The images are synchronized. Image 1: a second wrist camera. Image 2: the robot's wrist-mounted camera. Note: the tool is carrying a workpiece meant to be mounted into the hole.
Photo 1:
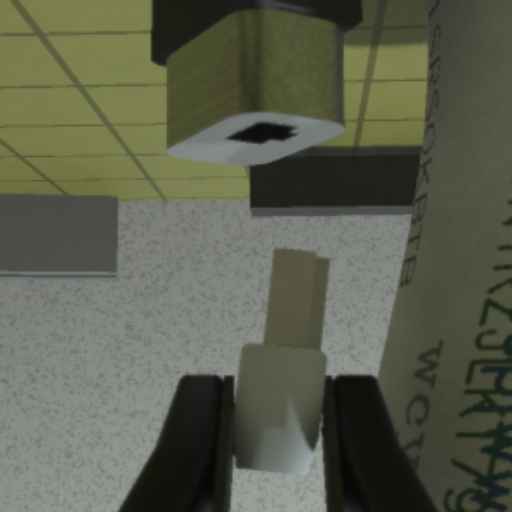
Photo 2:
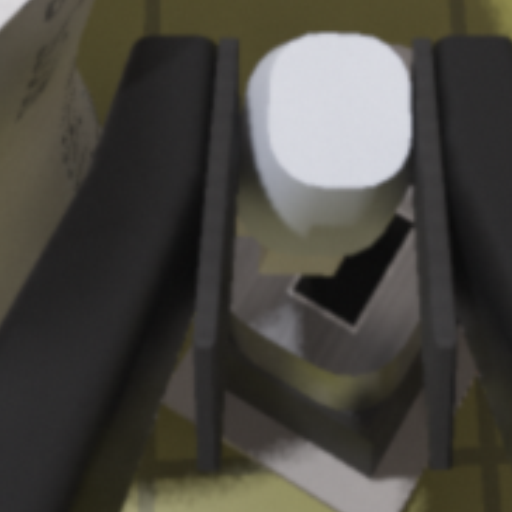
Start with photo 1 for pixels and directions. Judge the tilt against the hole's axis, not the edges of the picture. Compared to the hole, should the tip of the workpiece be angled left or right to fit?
Left.

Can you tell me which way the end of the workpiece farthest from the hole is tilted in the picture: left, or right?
Left

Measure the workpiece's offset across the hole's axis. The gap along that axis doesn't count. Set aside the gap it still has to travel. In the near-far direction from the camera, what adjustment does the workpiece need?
Move it farther from the camera.

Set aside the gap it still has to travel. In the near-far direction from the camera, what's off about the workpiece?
It's too near the camera.

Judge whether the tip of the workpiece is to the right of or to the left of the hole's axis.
Right

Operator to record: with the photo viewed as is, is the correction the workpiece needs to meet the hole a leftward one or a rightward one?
Leftward

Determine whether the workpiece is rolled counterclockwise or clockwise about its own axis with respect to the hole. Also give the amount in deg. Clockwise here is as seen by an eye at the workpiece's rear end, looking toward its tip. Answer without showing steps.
31 deg counterclockwise

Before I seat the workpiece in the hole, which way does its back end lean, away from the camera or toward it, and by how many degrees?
Toward the camera, by 4 degrees.
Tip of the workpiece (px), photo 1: (294, 257)
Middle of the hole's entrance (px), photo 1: (260, 133)
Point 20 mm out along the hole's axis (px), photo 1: (261, 254)
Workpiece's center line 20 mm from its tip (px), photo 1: (280, 382)
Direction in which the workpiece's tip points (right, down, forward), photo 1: [0.11, -0.97, 0.20]
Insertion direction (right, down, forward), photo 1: [-0.01, -0.99, 0.13]
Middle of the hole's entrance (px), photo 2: (354, 256)
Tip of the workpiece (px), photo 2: (296, 210)
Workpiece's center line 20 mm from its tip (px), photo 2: (320, 154)
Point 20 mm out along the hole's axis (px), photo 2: (354, 195)
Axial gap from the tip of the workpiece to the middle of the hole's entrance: 20.7 mm
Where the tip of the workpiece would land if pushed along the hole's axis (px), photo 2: (301, 272)
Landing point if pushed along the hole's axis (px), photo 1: (293, 130)
